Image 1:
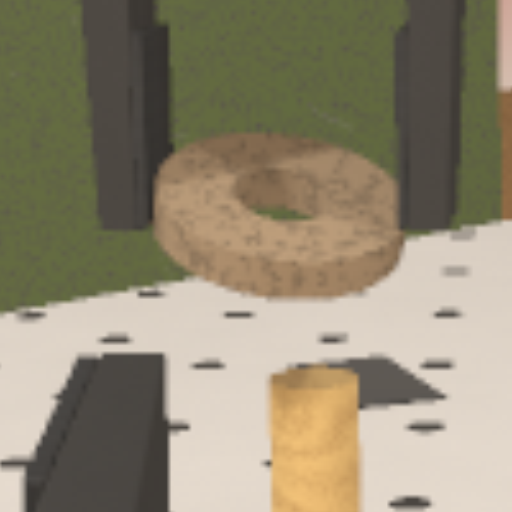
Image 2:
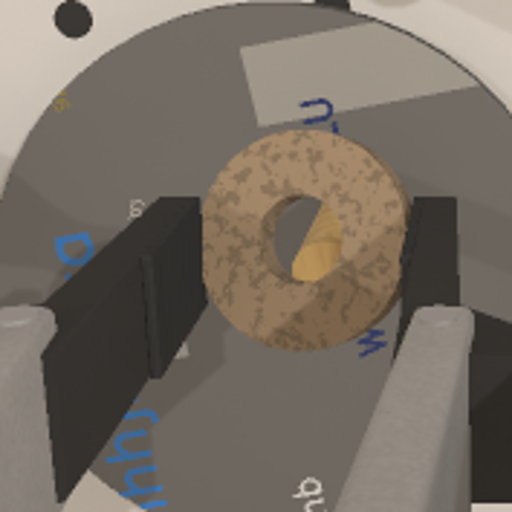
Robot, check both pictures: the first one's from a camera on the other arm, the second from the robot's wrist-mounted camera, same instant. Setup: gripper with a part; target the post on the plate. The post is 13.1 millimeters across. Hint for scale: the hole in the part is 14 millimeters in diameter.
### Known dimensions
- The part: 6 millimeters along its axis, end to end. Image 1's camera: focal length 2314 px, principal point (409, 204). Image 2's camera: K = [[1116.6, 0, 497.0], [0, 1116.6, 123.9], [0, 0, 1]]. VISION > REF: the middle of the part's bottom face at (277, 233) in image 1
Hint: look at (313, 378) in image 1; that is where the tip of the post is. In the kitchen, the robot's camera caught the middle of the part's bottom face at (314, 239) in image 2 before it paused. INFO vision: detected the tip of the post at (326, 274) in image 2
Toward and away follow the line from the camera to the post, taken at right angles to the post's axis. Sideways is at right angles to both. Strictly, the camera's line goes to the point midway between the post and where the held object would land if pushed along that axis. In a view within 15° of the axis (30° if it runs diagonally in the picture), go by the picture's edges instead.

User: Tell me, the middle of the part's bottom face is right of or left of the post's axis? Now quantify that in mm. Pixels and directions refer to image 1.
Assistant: Left, 4.4 mm

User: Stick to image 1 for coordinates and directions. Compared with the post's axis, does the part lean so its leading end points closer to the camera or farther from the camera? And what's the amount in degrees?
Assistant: Farther, 20°

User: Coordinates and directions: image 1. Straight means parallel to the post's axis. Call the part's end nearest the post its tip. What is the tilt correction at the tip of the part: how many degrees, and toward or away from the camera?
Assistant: 20° toward the camera

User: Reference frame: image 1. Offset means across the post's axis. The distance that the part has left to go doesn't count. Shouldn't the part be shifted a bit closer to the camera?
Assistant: No

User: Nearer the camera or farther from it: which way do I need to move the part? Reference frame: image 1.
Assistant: Farther from it.

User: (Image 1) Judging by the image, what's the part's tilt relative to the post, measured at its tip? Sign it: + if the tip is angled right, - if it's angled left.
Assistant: -9°

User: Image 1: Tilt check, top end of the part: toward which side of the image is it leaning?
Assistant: Right
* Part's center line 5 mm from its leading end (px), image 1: (282, 201)
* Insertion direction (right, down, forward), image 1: [0.02, 0.98, 0.17]
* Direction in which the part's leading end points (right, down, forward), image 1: [-0.15, 0.86, 0.49]
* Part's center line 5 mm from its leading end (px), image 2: (302, 239)
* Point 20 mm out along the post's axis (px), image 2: (309, 317)
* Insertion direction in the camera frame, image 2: [0.00, -0.23, 0.97]
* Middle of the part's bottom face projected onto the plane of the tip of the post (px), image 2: (335, 195)
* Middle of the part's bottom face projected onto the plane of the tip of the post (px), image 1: (282, 405)
